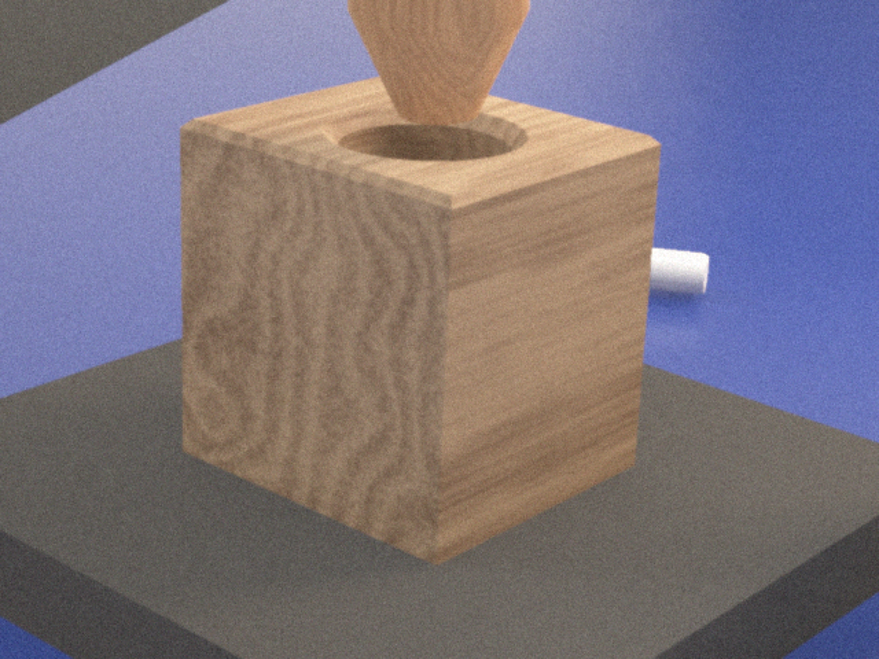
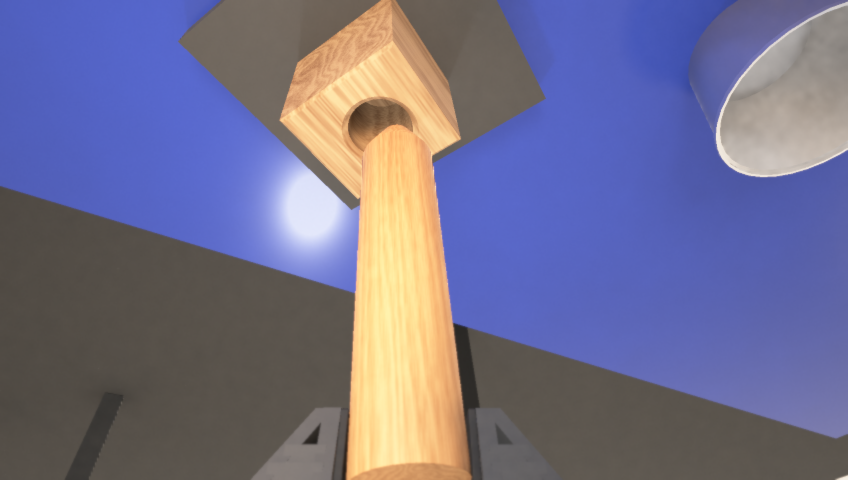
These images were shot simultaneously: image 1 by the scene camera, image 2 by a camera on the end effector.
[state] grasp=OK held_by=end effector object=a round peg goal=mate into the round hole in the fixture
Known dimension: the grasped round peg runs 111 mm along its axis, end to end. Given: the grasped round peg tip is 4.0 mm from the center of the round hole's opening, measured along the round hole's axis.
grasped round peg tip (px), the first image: [438, 114]
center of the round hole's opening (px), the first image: [425, 132]
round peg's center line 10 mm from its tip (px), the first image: [438, 36]
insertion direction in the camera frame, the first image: [-0.04, 0.93, 0.36]
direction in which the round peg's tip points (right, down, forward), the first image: [0.00, 0.93, 0.37]
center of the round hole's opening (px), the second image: [380, 132]
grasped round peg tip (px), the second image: [396, 137]
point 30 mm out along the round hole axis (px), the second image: [380, 184]
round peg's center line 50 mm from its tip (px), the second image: [400, 242]
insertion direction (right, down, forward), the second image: [-0.06, -0.69, 0.72]
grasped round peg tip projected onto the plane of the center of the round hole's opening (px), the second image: [396, 131]
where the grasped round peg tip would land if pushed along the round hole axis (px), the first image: [436, 143]

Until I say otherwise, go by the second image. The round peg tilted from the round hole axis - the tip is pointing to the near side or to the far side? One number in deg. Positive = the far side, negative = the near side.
-2

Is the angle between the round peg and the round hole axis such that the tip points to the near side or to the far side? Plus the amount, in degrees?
near side, 2°
